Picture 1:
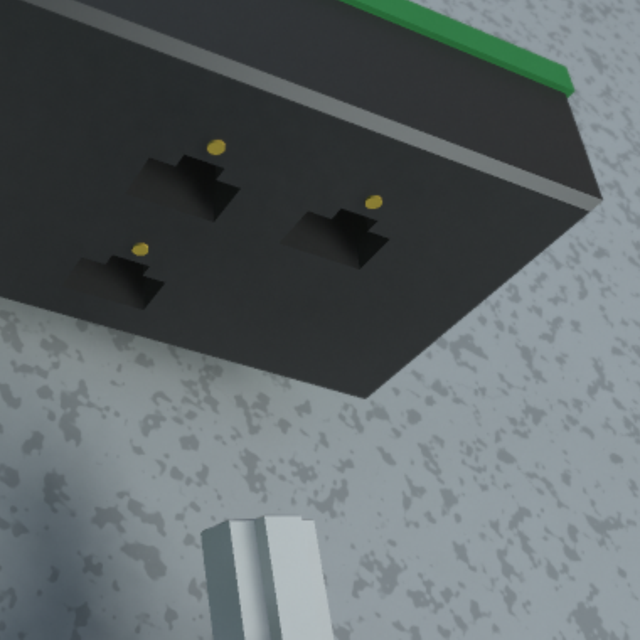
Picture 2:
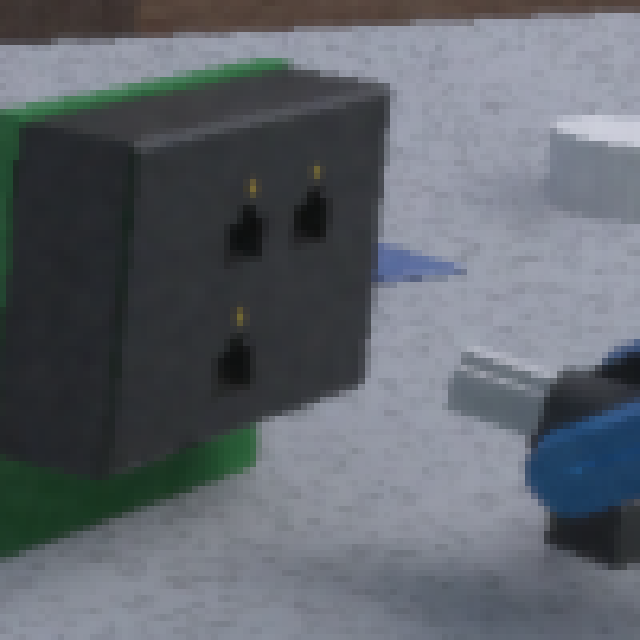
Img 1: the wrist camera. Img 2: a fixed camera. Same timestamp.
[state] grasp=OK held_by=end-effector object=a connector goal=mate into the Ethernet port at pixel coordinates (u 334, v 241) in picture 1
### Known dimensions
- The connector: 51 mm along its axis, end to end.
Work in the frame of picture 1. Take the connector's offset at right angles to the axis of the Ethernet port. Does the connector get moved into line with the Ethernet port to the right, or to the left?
right
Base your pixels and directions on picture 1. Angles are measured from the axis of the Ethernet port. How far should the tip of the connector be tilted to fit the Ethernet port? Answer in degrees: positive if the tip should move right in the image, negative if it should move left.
+5°
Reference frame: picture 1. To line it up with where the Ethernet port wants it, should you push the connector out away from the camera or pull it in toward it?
Pull in
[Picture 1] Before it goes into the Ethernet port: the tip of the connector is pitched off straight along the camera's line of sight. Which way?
Toward the lens
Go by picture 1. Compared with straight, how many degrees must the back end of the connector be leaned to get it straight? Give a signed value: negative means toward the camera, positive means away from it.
-15°
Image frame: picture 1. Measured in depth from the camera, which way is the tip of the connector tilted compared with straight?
Toward the camera
